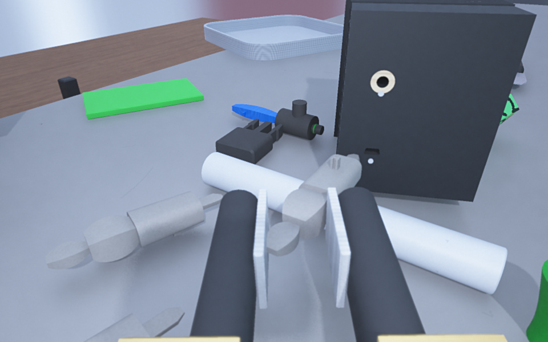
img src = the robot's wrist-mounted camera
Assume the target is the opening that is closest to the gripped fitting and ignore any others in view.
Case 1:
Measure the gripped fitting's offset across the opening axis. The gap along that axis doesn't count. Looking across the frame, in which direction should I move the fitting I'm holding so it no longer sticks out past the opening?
To the right.
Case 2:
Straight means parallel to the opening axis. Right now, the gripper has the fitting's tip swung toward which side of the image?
Right
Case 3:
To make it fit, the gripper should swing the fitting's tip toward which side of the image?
Left
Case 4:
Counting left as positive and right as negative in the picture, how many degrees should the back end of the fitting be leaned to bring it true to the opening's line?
-20.8°
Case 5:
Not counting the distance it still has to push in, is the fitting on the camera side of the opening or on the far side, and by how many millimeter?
On the far side, 1 mm.
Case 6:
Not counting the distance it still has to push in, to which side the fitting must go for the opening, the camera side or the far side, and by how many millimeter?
To the camera side, 1 mm.
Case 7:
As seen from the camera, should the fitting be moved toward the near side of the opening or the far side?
near
